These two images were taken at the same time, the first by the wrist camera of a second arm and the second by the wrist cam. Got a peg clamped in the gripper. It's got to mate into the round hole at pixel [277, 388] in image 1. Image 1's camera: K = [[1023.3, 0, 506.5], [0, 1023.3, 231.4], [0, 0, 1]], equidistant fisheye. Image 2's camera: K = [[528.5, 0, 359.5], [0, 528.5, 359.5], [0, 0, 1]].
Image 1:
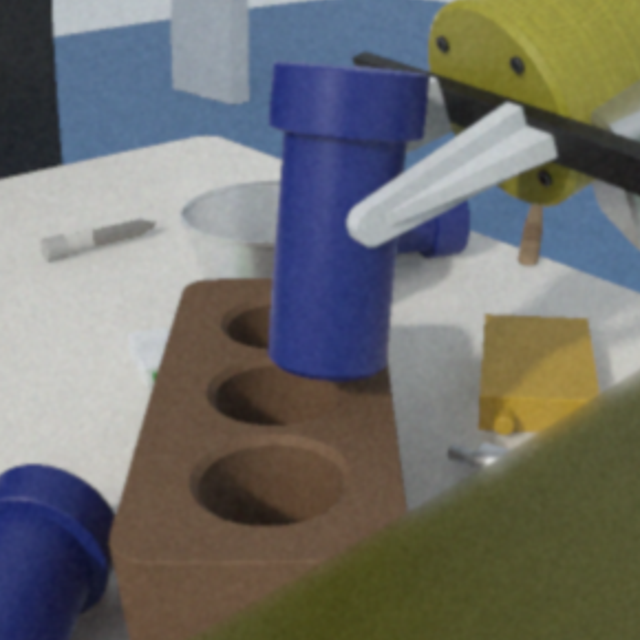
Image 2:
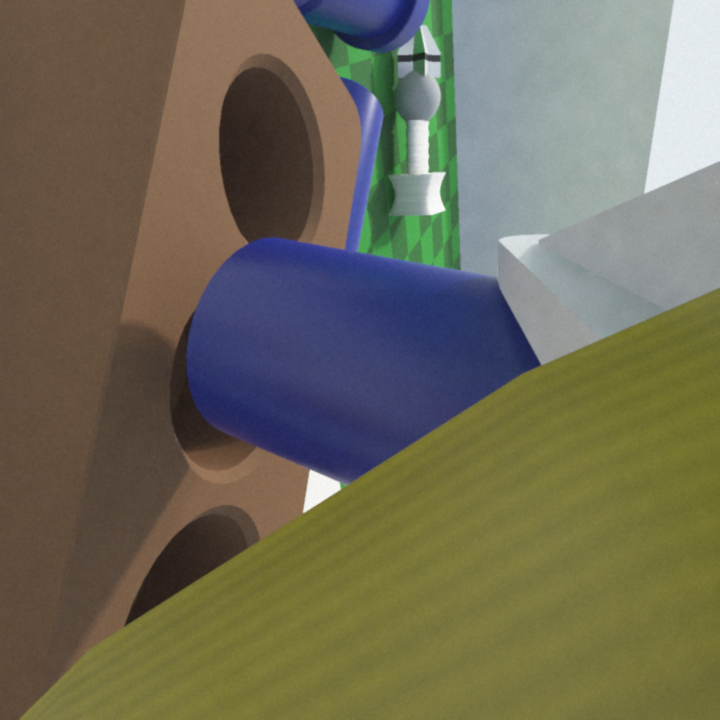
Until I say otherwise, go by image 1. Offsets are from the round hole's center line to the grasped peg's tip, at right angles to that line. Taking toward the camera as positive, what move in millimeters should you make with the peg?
-7.1 mm
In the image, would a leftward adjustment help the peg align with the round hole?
Yes
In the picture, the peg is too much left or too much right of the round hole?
Too much right
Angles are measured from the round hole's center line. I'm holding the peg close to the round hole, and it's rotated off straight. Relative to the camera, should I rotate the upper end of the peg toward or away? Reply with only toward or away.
toward
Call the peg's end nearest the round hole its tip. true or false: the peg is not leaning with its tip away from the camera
true
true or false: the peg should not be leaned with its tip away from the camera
false
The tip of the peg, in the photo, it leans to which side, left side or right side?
left
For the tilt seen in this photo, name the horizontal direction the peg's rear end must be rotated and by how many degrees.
Left, 5.6°
